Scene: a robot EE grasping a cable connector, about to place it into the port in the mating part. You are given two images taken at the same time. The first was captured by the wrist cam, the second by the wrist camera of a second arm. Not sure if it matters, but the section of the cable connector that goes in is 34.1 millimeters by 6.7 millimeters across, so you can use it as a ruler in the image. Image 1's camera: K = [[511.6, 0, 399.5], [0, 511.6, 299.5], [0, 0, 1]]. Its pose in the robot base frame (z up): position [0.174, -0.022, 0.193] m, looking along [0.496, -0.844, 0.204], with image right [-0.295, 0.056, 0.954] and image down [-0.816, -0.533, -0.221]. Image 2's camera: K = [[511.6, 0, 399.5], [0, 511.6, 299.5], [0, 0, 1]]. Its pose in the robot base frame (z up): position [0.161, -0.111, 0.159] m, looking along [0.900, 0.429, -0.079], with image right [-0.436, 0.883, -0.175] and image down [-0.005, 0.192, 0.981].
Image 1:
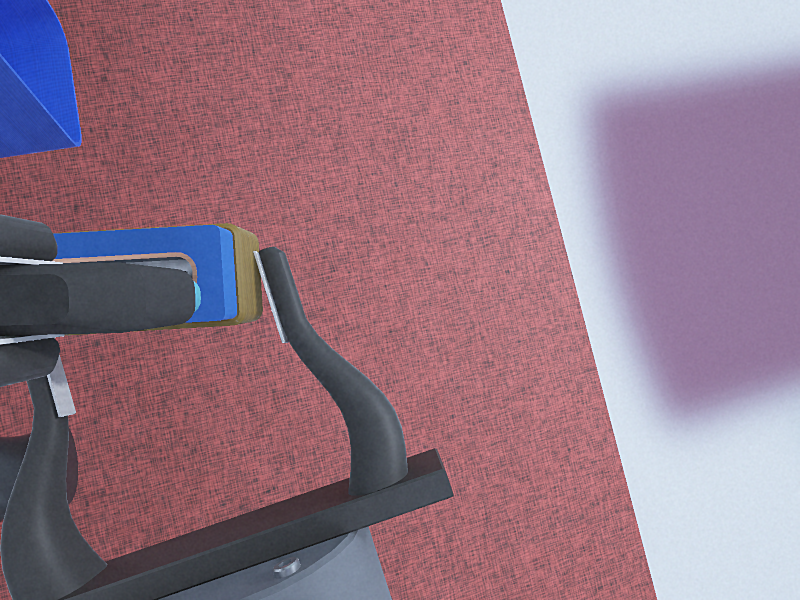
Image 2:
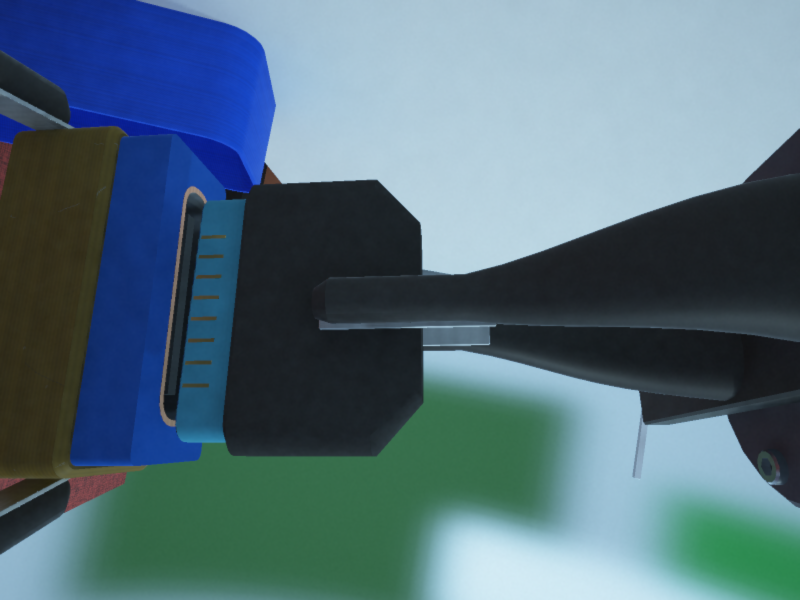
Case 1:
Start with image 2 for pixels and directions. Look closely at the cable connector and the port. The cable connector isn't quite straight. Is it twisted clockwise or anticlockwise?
clockwise
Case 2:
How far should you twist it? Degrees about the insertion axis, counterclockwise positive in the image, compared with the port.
+2
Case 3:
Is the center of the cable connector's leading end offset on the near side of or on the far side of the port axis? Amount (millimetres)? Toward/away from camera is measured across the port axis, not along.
near side, 4.5 mm
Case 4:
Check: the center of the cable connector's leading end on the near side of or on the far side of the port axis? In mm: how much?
near side, 4.5 mm
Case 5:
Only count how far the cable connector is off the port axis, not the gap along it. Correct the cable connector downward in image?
No
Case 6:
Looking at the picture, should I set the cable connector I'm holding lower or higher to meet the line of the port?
higher
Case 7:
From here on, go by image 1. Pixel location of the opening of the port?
(102, 279)
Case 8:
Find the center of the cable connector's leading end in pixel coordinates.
(107, 298)
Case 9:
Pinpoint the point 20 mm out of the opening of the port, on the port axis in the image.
(28, 275)
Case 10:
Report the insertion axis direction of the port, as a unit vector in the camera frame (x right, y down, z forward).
[-0.02, -0.01, 1.00]
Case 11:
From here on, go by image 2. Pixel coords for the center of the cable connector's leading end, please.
(200, 315)
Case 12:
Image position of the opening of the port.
(187, 301)
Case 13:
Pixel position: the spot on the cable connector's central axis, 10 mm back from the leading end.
(270, 313)
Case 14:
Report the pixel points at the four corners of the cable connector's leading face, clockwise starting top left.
(203, 194), (223, 215), (197, 442), (171, 440)
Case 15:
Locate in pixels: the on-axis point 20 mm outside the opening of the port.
(319, 298)
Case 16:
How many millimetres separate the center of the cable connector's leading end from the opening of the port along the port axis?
4.2 mm
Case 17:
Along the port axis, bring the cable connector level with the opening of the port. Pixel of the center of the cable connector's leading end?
(171, 315)
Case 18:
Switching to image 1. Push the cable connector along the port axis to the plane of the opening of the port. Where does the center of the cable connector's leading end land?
(119, 298)
